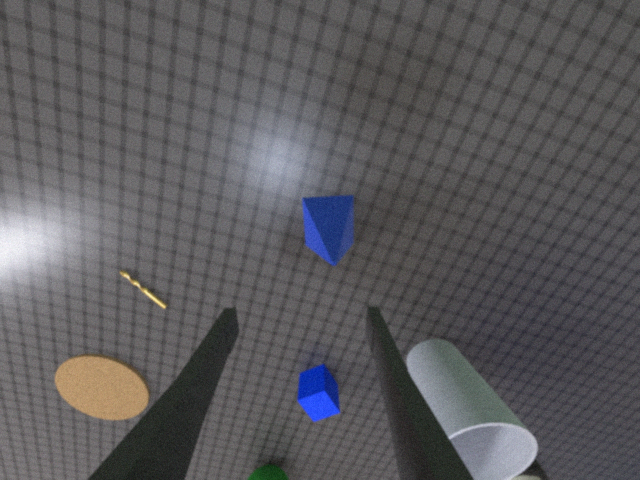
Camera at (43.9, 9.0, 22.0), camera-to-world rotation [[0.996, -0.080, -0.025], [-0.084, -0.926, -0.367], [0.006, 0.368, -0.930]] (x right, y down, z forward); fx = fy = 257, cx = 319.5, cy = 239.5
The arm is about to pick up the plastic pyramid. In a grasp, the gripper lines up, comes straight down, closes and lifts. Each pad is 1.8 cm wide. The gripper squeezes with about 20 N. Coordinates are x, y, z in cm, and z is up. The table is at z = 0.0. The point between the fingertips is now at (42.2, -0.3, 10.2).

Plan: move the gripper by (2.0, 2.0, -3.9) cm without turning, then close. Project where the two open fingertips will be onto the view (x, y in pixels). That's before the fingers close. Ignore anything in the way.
(278, 254) and (386, 253)

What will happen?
It's held firmly, and lifts cleanly.

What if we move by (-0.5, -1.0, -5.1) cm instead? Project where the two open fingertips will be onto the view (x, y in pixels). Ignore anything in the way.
(252, 285) and (347, 285)

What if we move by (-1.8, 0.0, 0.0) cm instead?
(205, 321) and (333, 320)

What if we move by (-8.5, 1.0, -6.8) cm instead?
(155, 261) and (245, 261)
